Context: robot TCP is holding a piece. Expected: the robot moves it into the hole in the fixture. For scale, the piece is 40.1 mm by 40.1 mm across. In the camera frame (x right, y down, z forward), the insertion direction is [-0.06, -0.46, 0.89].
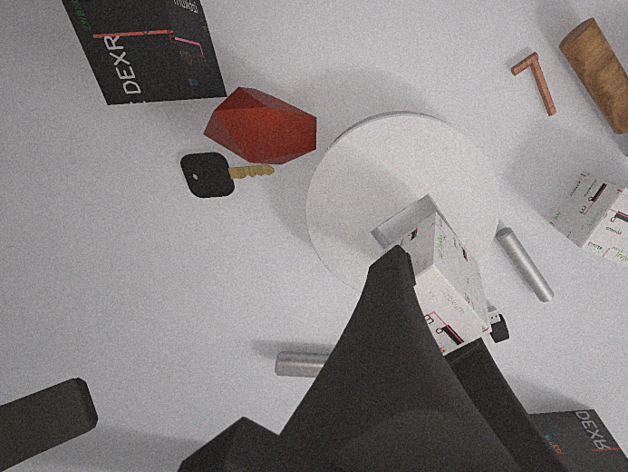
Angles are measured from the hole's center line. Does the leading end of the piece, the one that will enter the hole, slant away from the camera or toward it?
away
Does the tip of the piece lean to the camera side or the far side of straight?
It leans to the far side, by 3°.
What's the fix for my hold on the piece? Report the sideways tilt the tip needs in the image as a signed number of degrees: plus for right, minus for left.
-10°
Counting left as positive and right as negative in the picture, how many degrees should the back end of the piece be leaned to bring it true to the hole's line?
-10°
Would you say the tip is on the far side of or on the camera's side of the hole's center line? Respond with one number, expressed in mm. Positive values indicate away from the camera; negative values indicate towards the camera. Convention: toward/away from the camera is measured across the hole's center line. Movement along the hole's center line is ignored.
6.2
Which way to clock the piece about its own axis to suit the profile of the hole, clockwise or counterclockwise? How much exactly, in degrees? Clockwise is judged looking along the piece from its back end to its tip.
clockwise, 6 degrees
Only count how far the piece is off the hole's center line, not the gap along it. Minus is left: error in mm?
4.5 mm
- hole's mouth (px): [416, 239]
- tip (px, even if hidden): [429, 256]
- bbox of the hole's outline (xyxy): [370, 194, 461, 279]
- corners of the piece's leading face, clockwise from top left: [384, 250], [435, 212], [475, 261], [424, 294]
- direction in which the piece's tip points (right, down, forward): [0.12, -0.45, 0.88]
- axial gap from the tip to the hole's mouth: 13.3 mm
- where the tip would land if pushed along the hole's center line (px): [426, 246]
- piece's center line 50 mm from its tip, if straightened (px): [446, 307]
